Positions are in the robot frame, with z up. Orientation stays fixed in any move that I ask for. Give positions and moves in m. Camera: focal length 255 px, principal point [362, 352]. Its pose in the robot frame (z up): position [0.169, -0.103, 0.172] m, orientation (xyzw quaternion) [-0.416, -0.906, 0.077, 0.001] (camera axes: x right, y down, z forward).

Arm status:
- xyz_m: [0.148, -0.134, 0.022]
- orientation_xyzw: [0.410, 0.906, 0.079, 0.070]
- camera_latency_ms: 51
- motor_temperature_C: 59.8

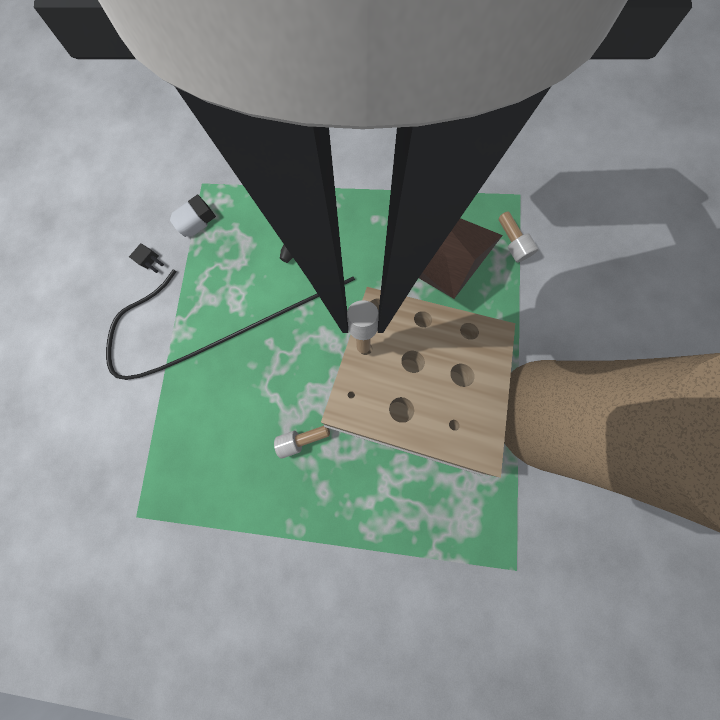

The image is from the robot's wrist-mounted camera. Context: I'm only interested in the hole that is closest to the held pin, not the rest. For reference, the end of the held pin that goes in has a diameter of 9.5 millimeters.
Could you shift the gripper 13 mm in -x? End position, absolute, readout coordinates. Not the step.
[0.135, -0.134, 0.022]
